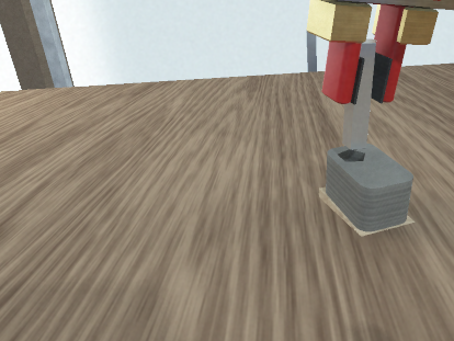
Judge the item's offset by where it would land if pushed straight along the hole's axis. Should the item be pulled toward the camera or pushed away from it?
pushed
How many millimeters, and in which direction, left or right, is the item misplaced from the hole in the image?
1.5 mm, right
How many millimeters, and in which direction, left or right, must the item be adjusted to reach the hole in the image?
1.5 mm, left
